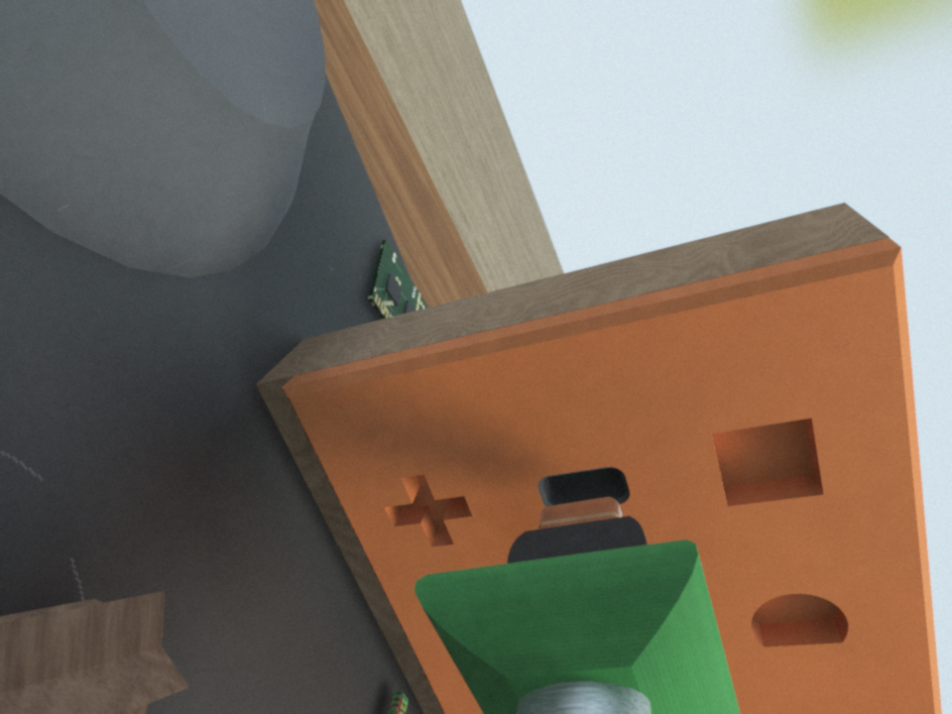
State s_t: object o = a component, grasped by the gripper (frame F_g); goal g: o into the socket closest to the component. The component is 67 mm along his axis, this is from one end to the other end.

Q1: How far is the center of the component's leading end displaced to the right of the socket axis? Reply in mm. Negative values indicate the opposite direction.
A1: 0.1
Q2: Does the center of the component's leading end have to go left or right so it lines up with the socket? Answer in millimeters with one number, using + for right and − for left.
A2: -0.1
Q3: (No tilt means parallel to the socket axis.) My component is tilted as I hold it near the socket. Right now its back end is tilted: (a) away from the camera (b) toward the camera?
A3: a
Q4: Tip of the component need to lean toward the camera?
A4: No
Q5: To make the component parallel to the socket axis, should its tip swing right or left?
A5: right
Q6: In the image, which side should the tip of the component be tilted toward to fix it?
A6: Right
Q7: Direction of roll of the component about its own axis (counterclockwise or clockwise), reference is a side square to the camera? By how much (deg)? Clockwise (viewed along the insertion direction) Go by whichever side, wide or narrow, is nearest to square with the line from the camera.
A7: counterclockwise, 15 degrees
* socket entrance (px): (583, 490)
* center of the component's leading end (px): (581, 513)
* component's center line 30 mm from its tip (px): (581, 644)
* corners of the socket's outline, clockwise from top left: (539, 480), (618, 469), (627, 499), (549, 510)
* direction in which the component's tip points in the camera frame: [0.14, -0.52, 0.84]
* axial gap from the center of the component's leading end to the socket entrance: 7.3 mm
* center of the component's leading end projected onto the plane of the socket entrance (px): (583, 491)
